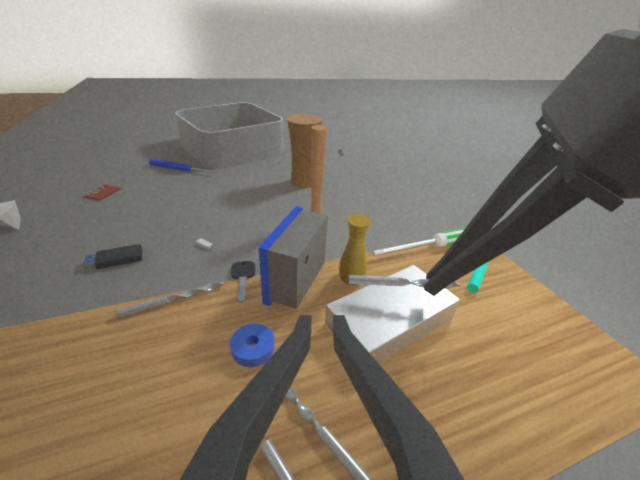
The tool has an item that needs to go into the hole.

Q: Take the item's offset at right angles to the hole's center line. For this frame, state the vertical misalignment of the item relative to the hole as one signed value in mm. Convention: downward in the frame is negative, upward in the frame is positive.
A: -5.3 mm
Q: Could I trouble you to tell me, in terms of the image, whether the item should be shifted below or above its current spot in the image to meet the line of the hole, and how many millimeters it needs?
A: Above, 5.3 mm
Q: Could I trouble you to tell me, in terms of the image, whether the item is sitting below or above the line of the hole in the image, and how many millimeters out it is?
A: Below, 5.3 mm
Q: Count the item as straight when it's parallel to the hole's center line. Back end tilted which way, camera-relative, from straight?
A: Away from the camera.
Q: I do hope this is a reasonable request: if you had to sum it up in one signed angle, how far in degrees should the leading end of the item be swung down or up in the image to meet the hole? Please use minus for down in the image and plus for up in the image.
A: +13°
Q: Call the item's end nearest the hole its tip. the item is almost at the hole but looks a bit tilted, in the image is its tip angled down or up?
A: its tip is angled down.
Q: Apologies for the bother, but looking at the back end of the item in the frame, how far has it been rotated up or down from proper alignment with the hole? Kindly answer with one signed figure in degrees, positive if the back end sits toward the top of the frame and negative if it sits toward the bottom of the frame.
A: +13°
